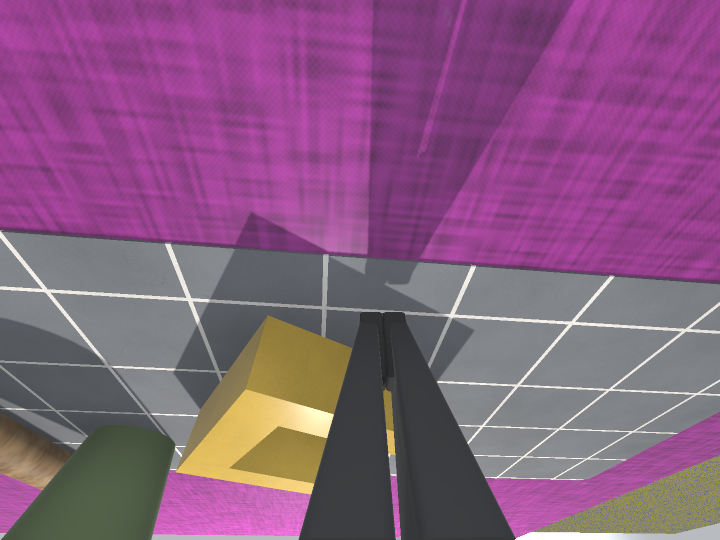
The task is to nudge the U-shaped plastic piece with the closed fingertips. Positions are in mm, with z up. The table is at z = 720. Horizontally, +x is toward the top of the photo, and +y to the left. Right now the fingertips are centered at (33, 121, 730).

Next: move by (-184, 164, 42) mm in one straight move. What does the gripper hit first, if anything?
The U-shaped plastic piece

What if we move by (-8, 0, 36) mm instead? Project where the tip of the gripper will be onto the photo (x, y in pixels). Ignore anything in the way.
(387, 420)
